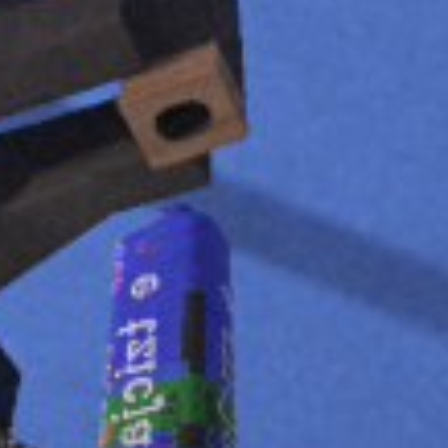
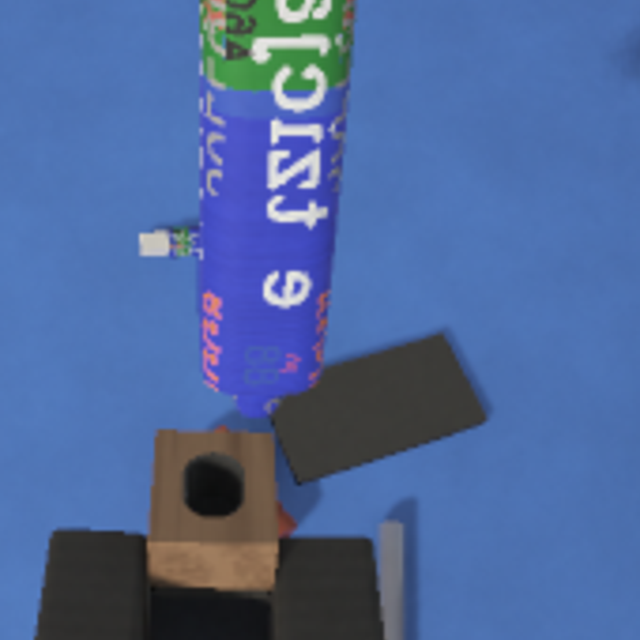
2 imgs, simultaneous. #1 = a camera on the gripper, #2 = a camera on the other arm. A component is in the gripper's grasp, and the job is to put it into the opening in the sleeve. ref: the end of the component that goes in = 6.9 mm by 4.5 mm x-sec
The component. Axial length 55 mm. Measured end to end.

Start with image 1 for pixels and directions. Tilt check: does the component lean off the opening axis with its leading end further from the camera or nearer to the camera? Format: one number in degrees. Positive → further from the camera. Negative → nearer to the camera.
+1
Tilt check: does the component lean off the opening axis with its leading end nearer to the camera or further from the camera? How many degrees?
further, 1°
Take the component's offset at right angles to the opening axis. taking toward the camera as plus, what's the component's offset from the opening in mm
-3.9 mm
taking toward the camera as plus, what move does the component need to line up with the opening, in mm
+3.9 mm
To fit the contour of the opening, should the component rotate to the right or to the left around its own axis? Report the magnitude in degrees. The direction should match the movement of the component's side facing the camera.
right, 3°
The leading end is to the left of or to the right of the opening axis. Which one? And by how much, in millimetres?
left, 1.0 mm
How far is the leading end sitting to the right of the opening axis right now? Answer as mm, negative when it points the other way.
-1.0
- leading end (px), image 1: [174, 215]
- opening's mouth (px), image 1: [183, 121]
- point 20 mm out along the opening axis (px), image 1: [182, 217]
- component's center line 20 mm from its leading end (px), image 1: [170, 328]
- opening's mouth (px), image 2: [213, 484]
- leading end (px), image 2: [255, 396]
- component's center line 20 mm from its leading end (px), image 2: [264, 200]
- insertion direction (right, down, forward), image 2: [-0.03, 0.88, 0.47]
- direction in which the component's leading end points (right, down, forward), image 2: [-0.02, 0.88, 0.47]
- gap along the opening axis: 15.0 mm
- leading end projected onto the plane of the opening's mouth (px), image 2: [246, 504]
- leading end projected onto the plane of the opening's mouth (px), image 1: [176, 144]
